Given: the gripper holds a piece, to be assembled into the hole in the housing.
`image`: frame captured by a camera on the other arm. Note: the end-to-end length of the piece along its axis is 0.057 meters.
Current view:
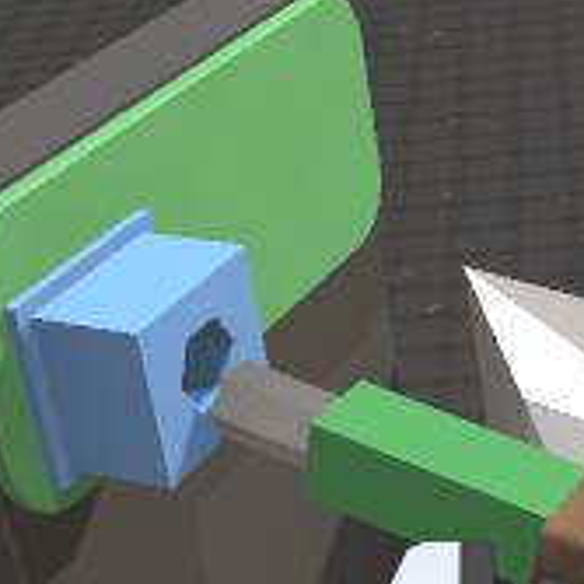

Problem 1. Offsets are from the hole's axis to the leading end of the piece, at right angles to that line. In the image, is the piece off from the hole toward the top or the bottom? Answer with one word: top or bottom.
bottom
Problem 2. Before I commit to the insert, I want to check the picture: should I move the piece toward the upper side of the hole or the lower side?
Move it toward the upper side in the picture.
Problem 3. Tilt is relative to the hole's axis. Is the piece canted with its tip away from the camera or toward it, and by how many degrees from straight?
Tip toward the camera, 7°
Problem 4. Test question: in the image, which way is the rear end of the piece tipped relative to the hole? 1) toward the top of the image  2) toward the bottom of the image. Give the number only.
2
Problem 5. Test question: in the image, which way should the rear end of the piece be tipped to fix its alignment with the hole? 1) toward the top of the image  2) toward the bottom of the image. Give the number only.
1
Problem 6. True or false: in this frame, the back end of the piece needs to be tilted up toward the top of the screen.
True
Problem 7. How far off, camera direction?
4.1 mm too far from the camera.
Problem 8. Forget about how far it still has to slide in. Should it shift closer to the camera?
Yes
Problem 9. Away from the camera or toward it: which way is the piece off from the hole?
away
